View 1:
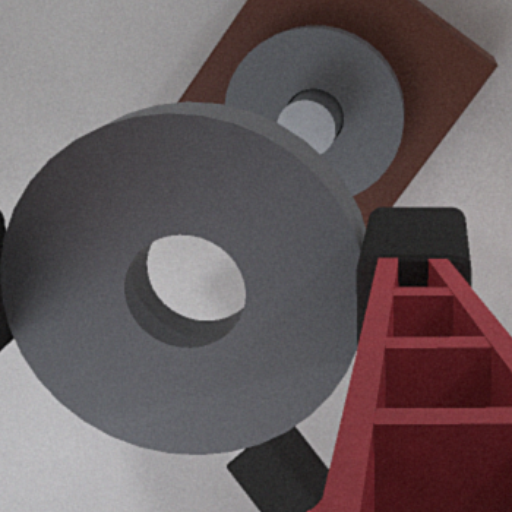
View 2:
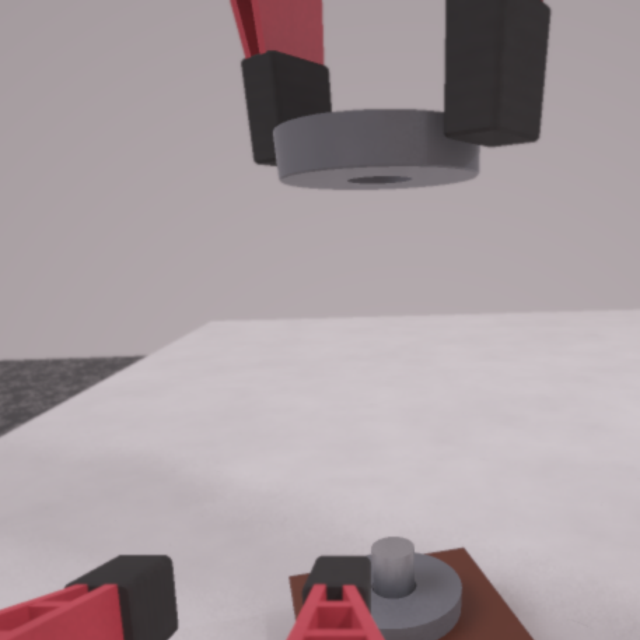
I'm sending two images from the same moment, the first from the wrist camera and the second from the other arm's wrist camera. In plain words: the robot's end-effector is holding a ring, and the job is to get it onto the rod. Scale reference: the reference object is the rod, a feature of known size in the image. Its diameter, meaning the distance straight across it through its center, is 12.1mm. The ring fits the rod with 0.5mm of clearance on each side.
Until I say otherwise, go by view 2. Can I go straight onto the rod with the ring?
Yes. It's lined up and straight, so slide it straight on.
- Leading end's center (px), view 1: (203, 268)
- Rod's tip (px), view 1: (306, 129)
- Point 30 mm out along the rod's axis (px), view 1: (281, 161)
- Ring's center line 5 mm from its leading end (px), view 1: (191, 283)
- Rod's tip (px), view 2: (392, 547)
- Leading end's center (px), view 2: (379, 180)
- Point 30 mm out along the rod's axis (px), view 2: (389, 444)
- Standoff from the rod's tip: 85 mm
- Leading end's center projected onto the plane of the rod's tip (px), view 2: (393, 547)
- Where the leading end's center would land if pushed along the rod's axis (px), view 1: (306, 128)
